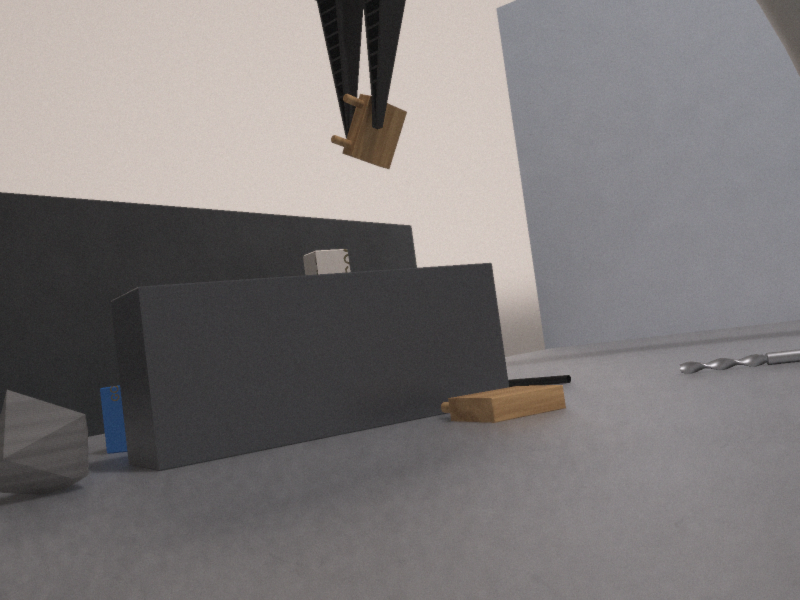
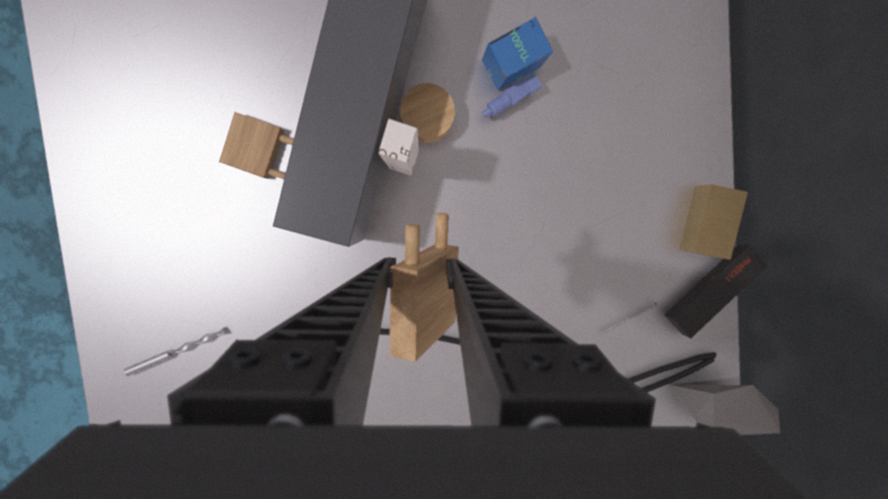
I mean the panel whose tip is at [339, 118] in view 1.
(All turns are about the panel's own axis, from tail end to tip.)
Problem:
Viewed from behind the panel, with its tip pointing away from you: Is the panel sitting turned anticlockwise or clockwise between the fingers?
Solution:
Anticlockwise
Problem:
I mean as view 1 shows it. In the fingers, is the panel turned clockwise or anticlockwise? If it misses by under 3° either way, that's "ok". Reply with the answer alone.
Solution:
Clockwise
